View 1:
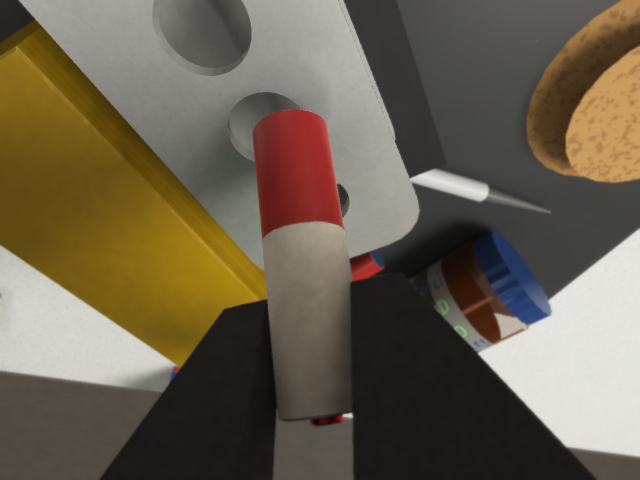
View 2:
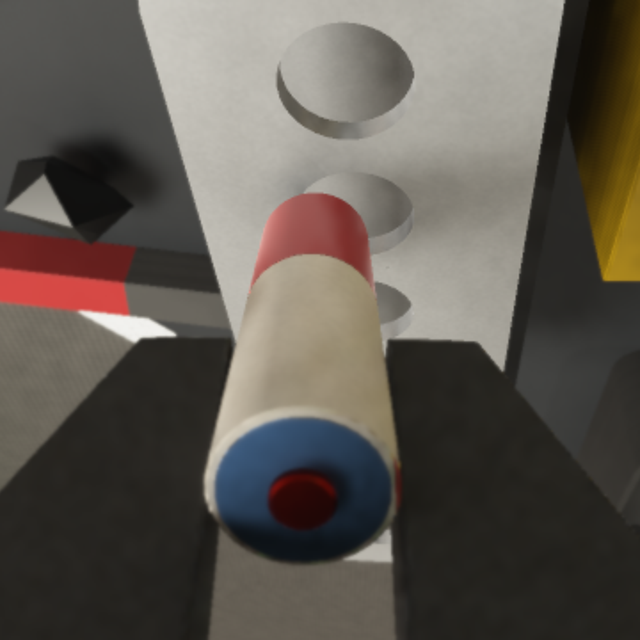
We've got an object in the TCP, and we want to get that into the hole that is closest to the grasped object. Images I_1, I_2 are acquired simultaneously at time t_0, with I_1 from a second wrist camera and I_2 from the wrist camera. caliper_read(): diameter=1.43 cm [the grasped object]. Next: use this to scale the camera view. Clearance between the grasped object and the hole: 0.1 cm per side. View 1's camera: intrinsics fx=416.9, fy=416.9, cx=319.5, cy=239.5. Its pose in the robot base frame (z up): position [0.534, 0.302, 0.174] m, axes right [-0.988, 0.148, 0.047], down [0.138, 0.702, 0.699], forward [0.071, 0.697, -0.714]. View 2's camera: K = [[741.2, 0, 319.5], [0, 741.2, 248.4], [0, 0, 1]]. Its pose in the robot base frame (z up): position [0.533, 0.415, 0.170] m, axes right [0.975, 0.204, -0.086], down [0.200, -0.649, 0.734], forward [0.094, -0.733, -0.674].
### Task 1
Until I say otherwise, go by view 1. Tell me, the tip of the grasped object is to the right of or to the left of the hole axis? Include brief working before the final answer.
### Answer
Tip at x=290, y=132, hole at x=268, y=130
Gap along the axis ≈ 4.8 mm
Pushed straight in, it lands at x=290, y=119
Its miss has a component of 21.6 px right
Scale that way ≈ 5.04 px/mm
Offset = 21.6 / 5.04 = 4.3 mm
So: right
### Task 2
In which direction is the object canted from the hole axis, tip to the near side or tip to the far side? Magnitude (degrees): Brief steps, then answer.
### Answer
If it were straight, the object would be seen about 30° from end-on
It's seen about 55° from end-on
Its tail end leans 55 - 30 = 25° to the far side, so its tip points to the near side
So: 25° to the near side
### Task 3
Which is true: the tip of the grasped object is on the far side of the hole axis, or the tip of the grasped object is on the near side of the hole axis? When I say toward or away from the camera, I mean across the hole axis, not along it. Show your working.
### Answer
View 1: tip at x=290, y=132, hole at x=268, y=130
View 2: tip at x=315, y=242, hole at x=355, y=216
Let g be the gap along the axis, d the offset away from view 1's camera, and s the offset to the right in view 1
s ≈ 4.3 mm
In view 1 it looks -0.3 mm out along the axis: 0.5 g + 0.87 d - 0.04 s = -0.3
In view 2 it looks 3.9 mm out along the axis: 0.71 g - 0.64 d - 0.31 s = 3.9
Solving: g = 4.8 mm, d = -2.9 mm
So: near side
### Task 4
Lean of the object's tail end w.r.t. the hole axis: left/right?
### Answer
right
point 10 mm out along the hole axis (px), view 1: x=265, y=158
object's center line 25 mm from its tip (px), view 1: x=306, y=256
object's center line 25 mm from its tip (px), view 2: x=310, y=329
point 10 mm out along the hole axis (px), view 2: x=351, y=271
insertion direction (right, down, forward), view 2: [0.09, -0.73, 0.67]
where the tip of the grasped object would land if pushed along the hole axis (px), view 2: x=318, y=217
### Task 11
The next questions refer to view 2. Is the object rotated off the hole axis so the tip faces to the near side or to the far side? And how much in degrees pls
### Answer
26° to the far side
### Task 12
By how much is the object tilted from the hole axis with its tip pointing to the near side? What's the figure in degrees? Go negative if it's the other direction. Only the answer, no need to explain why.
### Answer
-26
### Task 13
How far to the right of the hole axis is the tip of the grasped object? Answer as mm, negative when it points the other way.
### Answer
-5.1
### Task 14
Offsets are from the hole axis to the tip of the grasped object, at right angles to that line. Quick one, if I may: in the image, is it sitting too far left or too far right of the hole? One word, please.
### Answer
left
